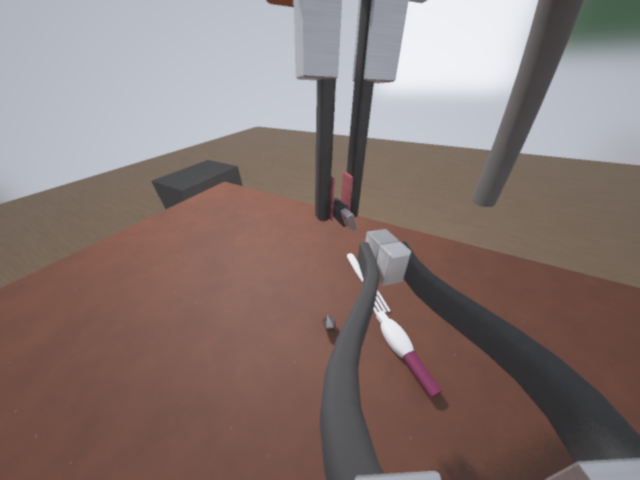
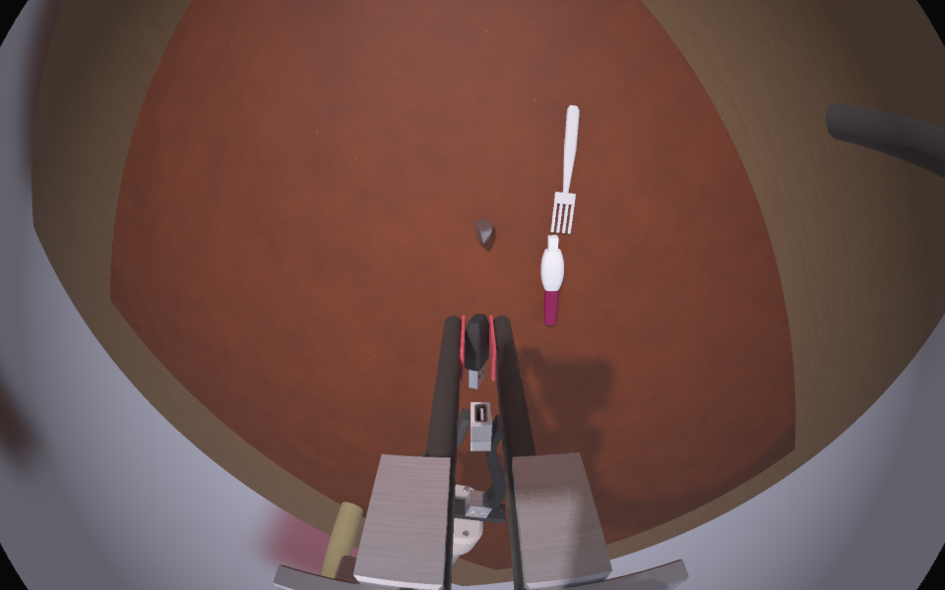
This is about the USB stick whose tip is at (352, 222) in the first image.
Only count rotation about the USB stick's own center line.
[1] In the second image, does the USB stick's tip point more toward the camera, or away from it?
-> Away
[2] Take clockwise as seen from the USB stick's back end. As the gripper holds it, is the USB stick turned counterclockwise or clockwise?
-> Clockwise
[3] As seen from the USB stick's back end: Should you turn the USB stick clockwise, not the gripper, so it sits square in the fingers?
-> No
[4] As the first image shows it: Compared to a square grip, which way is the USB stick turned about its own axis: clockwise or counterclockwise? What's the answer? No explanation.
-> Counterclockwise
